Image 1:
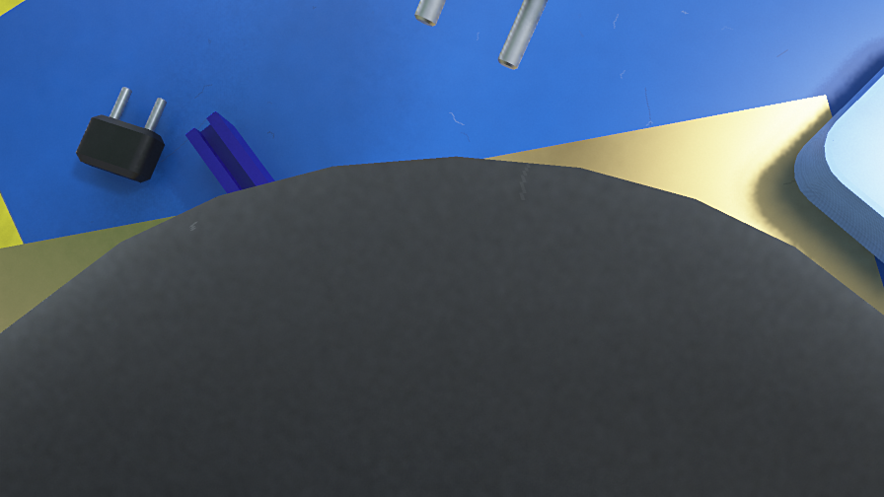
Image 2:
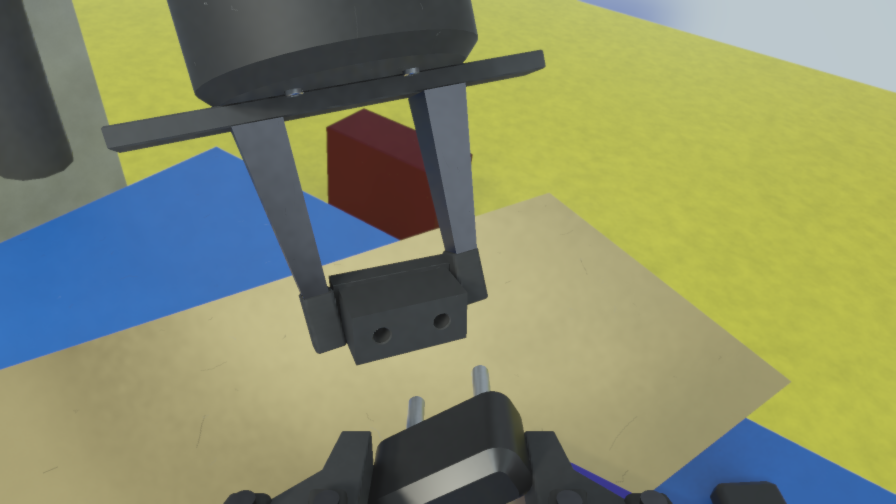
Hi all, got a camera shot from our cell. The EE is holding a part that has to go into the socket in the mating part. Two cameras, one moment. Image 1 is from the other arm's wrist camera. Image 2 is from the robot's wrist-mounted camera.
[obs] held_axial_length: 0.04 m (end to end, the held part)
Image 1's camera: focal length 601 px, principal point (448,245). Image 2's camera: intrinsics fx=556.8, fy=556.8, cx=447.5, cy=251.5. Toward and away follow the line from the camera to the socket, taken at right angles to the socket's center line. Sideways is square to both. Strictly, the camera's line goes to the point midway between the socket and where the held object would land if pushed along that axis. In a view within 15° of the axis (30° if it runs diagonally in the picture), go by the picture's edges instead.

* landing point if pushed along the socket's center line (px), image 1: (461,188)
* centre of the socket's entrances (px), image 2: (412,328)
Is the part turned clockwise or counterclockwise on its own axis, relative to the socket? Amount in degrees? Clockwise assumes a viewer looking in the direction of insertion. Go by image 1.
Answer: counterclockwise, 29°
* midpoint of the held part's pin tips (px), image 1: (466,45)
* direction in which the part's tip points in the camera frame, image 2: [0.00, -0.39, 0.92]
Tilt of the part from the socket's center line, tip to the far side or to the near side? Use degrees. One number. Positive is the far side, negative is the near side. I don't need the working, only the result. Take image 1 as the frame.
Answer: 7
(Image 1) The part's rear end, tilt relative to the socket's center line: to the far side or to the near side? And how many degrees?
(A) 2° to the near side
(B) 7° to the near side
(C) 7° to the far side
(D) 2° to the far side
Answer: B
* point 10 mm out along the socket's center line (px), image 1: (463,137)
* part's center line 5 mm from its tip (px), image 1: (477,20)
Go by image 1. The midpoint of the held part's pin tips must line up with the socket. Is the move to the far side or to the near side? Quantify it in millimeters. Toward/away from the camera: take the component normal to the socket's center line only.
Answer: 0.0 mm
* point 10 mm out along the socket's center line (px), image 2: (424,347)
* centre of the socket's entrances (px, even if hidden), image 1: (461,188)
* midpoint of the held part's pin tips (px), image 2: (448,386)
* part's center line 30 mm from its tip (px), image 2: (448,473)
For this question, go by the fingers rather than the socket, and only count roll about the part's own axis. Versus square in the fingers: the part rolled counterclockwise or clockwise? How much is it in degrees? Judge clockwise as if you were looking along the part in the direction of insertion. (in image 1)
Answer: counterclockwise, 30°
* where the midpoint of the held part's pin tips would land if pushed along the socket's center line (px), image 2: (412,328)
